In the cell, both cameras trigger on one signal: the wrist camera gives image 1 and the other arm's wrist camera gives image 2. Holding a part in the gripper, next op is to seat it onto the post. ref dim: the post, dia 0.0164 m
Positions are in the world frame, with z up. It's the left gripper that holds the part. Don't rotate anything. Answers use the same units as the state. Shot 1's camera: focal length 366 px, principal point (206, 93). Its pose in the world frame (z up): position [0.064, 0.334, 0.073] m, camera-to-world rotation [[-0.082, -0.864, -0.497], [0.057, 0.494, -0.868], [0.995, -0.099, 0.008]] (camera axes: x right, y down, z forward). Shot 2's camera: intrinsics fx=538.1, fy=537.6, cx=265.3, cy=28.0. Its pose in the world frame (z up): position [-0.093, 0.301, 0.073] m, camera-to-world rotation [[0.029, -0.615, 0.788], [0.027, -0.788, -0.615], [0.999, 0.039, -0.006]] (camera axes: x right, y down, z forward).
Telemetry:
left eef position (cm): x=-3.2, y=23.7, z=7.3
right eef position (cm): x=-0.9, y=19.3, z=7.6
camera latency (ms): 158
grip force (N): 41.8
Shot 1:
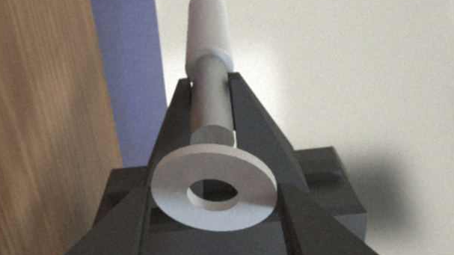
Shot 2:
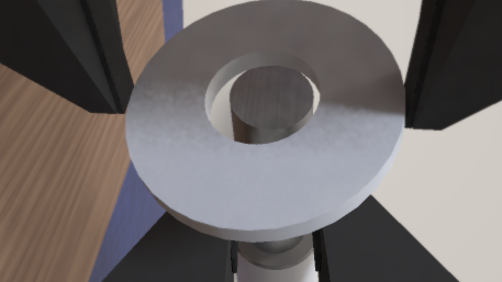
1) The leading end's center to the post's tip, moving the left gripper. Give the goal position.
x=-1.9, y=22.7, z=7.4
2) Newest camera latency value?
158 ms
